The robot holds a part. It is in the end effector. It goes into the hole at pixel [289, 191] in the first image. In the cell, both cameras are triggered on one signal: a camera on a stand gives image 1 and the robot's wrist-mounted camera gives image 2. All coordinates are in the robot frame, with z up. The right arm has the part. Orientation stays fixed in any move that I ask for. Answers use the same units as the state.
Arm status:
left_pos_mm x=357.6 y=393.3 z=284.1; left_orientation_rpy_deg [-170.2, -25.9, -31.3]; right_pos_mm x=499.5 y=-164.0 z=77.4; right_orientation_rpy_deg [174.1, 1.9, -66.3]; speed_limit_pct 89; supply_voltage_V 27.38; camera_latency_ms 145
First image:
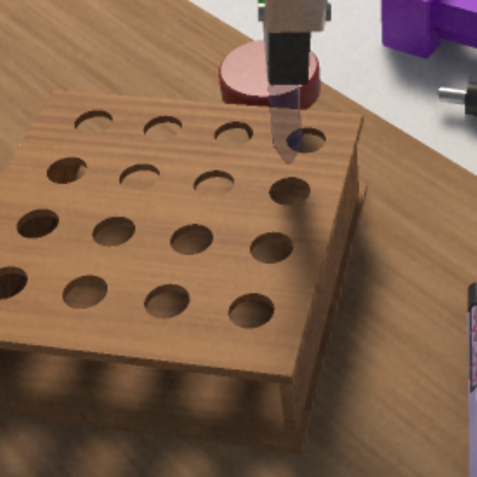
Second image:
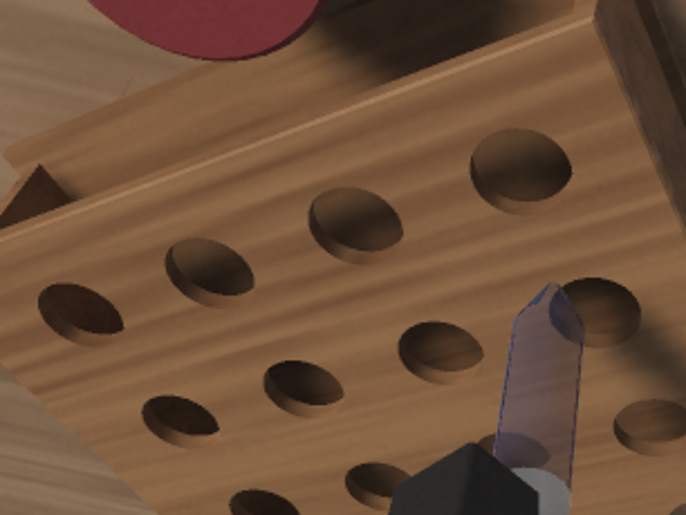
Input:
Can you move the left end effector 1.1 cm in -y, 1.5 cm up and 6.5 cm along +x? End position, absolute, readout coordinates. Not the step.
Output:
x=422.6 y=382.3 z=299.1
